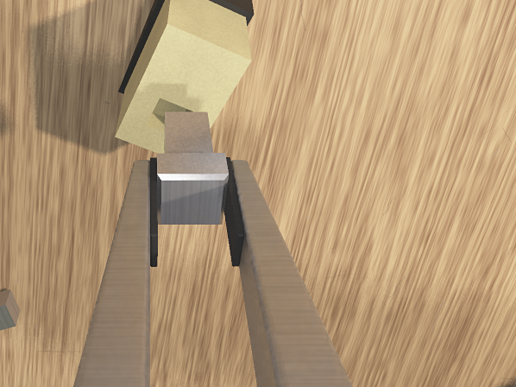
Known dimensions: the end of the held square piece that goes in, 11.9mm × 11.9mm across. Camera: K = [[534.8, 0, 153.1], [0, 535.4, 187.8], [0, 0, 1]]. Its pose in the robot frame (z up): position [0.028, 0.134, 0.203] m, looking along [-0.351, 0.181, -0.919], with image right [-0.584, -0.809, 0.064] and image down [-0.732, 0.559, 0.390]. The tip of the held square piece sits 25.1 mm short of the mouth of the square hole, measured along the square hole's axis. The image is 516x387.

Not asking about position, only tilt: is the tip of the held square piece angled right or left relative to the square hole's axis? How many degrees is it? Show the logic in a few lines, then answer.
Tip at [185, 129]
30 mm back along its center line: [191, 201]
If it were straight, that would be at [181, 201]
The difference has a component of 9.6 px right
At about 4.15 px/mm, that's 9.6 / 4.15 = 2.3 mm
Its tail end leans asin(2.3 / 30) = 4° that way, so its tip points left
=> 4 degrees left
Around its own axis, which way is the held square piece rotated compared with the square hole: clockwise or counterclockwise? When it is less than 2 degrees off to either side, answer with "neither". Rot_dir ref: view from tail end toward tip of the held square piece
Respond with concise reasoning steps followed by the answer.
Across its tip, its midline runs from [164, 129] to [206, 129]
Matched to the square hole, that would run from [166, 122] to [203, 136]
So it's rolled about 23° counterclockwise
=> Counterclockwise
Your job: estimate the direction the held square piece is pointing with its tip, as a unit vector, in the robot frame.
[0.22, -0.23, -0.95]
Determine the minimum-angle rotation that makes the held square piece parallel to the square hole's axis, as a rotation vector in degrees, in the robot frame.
[-3, 2, -1]
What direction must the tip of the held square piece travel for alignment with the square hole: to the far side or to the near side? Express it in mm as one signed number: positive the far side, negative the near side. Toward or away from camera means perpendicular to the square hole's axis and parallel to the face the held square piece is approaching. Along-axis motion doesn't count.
+13.5
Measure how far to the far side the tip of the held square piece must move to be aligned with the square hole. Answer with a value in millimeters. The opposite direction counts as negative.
+13.5
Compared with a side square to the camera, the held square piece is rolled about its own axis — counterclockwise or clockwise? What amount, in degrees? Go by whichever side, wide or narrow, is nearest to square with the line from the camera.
6 degrees clockwise
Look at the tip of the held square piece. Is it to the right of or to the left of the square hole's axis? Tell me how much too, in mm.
5.2 mm right
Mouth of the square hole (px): [169, 118]
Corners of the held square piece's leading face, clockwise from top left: [164, 111], [207, 111], [204, 146], [164, 146]
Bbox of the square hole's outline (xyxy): [145, 97, 193, 138]
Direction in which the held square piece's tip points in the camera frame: [0.00, -0.66, 0.75]
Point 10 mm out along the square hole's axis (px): [167, 136]
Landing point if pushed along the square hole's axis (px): [187, 84]
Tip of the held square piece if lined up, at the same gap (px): [164, 165]
